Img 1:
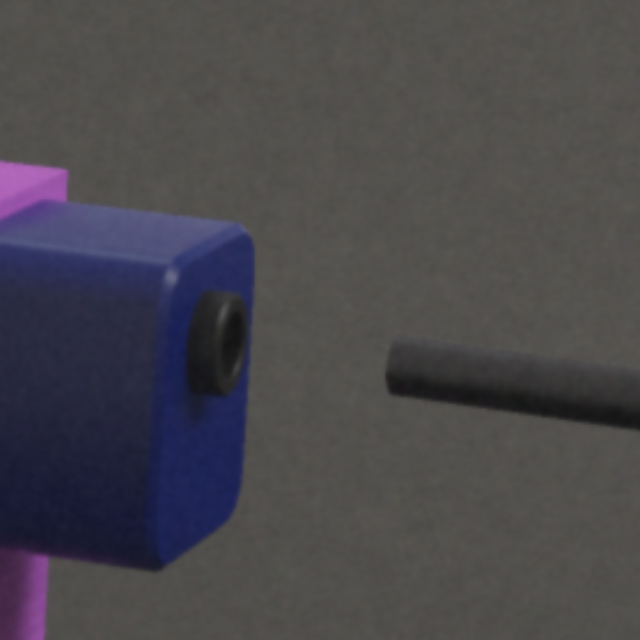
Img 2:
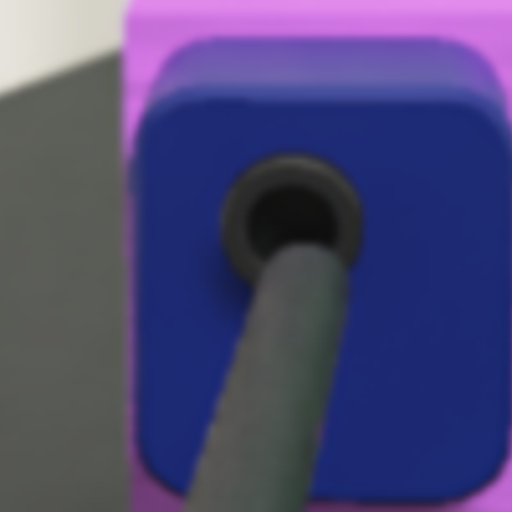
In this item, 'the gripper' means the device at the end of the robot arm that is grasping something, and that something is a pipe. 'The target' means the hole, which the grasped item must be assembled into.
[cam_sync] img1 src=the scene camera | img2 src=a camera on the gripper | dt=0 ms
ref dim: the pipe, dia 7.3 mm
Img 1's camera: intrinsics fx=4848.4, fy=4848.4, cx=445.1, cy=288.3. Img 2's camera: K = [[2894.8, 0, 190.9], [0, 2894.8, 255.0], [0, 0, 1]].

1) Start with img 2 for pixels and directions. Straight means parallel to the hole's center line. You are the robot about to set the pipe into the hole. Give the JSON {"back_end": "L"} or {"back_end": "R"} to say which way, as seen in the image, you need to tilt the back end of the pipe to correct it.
{"back_end": "R"}
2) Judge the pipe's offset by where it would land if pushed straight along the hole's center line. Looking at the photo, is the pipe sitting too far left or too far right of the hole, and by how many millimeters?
Too far right, 1.4 mm
